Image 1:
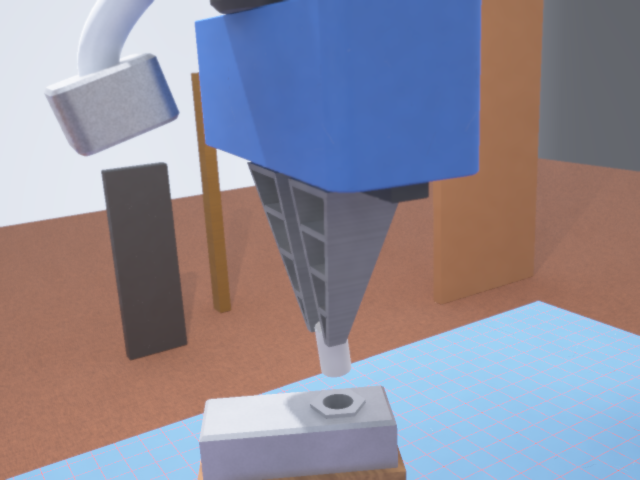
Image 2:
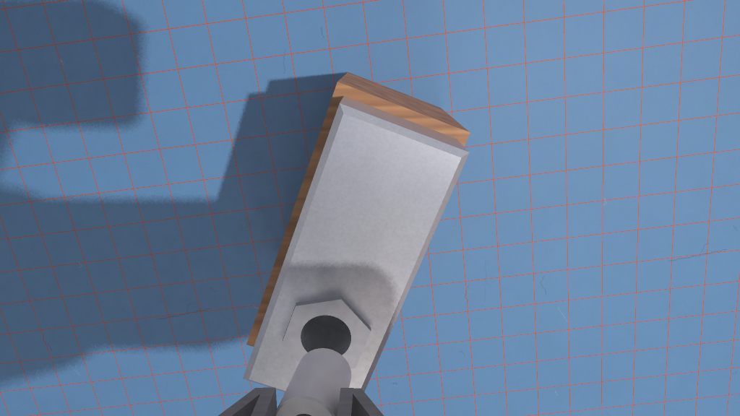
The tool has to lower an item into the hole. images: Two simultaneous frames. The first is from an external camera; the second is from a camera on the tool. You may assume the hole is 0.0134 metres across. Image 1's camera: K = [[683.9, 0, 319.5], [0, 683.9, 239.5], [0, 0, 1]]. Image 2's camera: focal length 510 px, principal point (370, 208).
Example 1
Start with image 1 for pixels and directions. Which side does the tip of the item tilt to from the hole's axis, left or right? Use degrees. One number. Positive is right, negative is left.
5
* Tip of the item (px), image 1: (336, 368)
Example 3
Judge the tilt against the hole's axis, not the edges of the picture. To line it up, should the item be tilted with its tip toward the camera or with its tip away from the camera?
Tilt it 8° with its tip toward the camera.
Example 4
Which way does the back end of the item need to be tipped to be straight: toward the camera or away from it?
The back end needs to be tipped away from the camera.
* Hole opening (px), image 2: (325, 337)
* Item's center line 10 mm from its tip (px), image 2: (316, 396)
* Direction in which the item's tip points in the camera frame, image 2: [0.09, -0.17, 0.98]
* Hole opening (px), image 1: (337, 401)
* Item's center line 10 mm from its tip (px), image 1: (333, 348)
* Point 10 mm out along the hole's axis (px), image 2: (322, 359)
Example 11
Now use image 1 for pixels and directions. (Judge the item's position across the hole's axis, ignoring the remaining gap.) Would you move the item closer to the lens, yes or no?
Yes
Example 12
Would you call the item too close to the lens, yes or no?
No
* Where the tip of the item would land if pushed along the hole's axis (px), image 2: (329, 339)
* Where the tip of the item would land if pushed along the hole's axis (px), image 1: (337, 400)
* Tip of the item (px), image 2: (324, 373)
